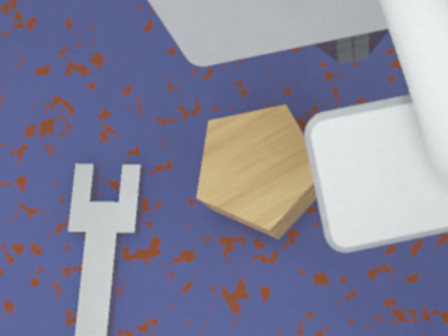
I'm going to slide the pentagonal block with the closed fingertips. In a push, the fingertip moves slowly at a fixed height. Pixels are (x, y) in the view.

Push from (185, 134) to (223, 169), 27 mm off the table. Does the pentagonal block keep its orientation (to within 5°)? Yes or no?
No
